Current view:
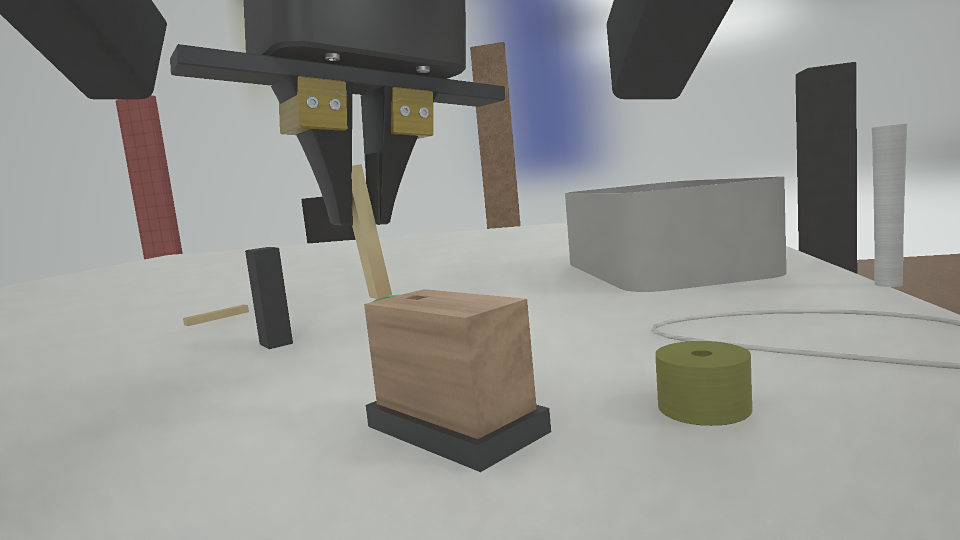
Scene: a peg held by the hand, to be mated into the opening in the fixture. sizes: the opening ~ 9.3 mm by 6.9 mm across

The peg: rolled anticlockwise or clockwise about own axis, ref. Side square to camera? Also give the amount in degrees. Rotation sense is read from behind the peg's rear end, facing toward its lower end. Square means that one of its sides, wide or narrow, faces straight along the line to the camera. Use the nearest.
anticlockwise, 21.7°
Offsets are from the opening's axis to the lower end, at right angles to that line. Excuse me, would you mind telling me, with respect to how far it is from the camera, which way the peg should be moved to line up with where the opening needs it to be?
Nearer the camera
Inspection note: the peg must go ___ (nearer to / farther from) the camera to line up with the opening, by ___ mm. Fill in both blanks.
Nearer to, 9 mm
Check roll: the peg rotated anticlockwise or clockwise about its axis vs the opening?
clockwise
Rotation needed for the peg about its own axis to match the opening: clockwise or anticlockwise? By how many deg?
anticlockwise, 11.1°
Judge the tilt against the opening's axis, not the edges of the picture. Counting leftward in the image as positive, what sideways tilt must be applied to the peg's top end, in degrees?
-6.2°
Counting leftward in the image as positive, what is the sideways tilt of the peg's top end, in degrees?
6.2°
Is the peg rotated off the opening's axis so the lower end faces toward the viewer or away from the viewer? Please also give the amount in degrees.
away, 1.0°
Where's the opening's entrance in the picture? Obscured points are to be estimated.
[416, 297]
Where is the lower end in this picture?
[380, 296]
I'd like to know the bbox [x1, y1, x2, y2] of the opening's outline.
[402, 294, 431, 299]
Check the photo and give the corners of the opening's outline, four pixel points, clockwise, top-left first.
[402, 297], [416, 294], [431, 296], [417, 299]
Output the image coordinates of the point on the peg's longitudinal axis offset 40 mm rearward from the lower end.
[357, 198]
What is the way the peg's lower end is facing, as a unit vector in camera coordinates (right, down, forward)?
[0.20, 0.96, 0.17]
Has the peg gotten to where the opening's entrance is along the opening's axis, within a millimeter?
yes
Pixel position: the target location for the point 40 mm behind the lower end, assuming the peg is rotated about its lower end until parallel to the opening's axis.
[368, 196]
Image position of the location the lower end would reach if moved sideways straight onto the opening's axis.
[416, 295]
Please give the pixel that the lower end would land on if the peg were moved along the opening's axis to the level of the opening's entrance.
[381, 297]
